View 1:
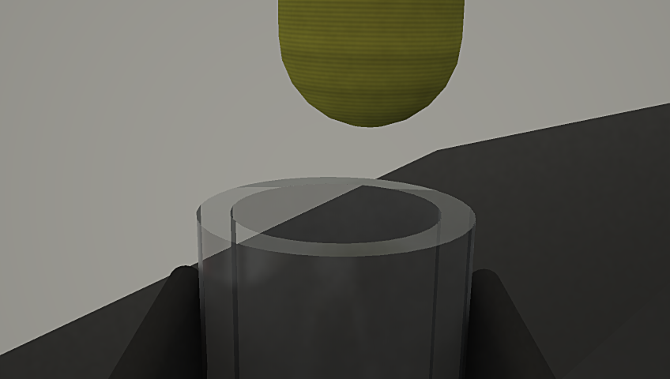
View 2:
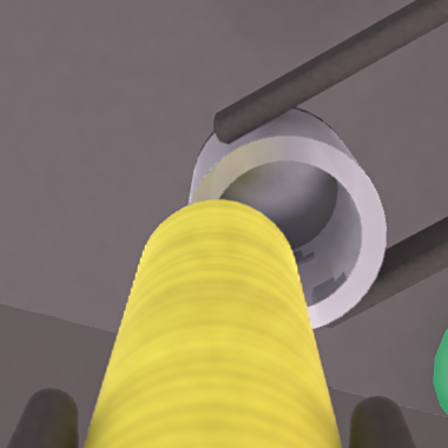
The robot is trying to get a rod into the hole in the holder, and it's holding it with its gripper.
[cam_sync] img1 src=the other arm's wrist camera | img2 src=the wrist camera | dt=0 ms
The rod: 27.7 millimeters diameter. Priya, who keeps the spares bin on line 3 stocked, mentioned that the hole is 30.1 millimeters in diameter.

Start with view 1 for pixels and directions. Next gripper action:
Shift the rod 4.5 mm to the left and 12.4 mm toward the viewer. Then push it straight in.
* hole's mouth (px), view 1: (336, 209)
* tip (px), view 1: (367, 124)
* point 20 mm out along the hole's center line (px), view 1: (338, 68)
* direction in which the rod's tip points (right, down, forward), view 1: [-0.02, 0.96, 0.27]
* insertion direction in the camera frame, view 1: [-0.02, 0.96, 0.27]
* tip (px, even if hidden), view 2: (218, 259)
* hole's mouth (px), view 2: (285, 237)
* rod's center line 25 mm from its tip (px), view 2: (217, 297)
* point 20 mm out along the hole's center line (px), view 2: (291, 263)
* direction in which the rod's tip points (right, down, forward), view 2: [0.00, -0.28, 0.96]
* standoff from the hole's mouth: 10.4 mm
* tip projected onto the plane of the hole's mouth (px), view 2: (218, 246)
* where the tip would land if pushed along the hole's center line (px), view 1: (365, 188)

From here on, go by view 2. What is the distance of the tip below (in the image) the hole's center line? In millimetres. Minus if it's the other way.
1.9

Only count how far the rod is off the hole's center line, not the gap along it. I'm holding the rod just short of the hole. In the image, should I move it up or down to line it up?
up
